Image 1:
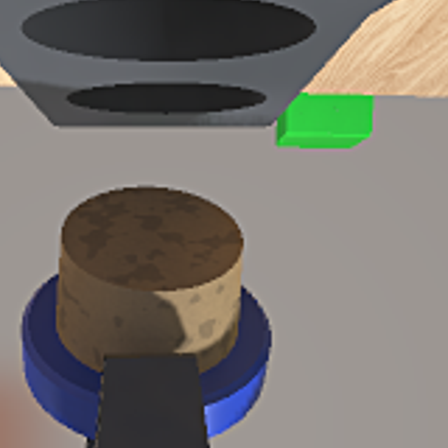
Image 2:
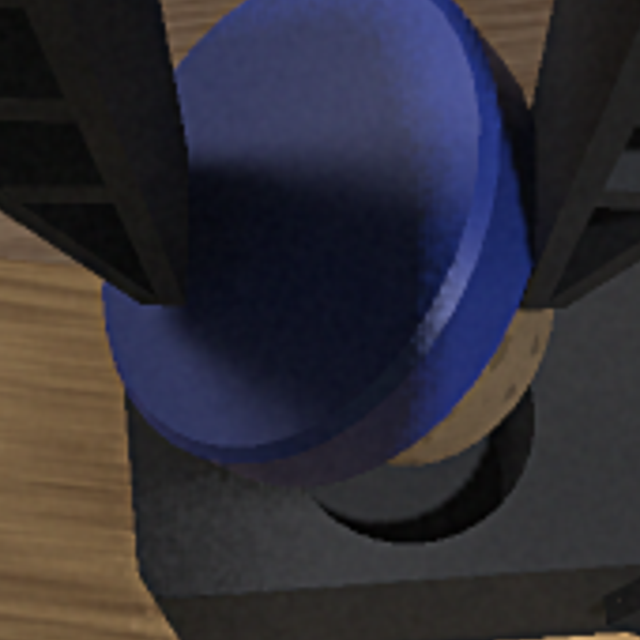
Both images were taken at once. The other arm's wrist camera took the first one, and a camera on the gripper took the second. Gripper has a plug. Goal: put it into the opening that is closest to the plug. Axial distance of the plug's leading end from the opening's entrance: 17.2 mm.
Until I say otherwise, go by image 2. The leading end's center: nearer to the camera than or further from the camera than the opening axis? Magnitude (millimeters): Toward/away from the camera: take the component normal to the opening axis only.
Further, 1.9 mm
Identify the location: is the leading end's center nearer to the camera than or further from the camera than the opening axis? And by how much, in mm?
Further, 1.9 mm
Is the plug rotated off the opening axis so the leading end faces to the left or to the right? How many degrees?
Right, 34 degrees
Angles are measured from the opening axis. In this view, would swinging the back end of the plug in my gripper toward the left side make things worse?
Yes
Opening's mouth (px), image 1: (166, 99)
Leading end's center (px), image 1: (152, 235)
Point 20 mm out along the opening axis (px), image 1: (166, 256)
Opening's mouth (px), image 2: (408, 418)
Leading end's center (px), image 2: (428, 328)
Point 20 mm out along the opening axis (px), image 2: (426, 336)
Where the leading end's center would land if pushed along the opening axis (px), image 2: (412, 400)
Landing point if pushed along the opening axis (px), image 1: (152, 99)
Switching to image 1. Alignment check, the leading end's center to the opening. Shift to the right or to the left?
Right
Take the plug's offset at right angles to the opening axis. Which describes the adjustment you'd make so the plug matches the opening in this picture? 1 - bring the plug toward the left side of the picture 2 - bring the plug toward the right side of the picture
2
